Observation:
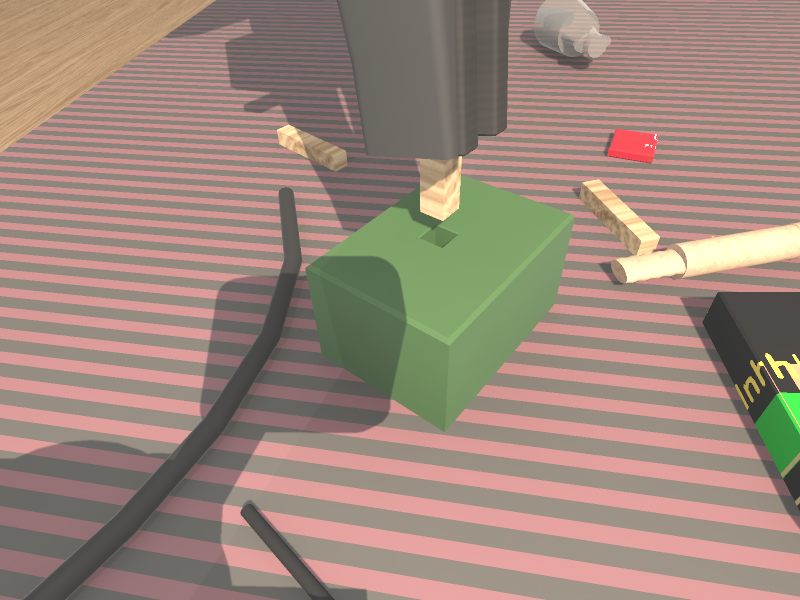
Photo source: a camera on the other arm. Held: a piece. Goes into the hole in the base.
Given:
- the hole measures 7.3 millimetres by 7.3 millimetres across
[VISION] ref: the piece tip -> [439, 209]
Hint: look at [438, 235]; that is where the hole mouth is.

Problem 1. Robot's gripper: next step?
It's lined up and straight, so push it straight in.
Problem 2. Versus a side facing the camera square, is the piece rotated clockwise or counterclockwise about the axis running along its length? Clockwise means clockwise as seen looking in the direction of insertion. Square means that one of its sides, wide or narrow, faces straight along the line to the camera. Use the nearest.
clockwise
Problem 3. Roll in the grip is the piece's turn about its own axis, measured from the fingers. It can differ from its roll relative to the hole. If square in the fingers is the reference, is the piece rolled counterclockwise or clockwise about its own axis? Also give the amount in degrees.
9° clockwise
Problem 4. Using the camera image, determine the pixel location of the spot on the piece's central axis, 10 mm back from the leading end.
[440, 174]
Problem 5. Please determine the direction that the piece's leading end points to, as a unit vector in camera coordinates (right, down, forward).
[0.03, 0.72, 0.70]
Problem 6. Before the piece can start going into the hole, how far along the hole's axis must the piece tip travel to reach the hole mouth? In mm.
8 mm
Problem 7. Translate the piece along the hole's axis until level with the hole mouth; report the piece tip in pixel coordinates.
[439, 235]
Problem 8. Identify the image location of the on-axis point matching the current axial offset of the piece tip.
[439, 210]
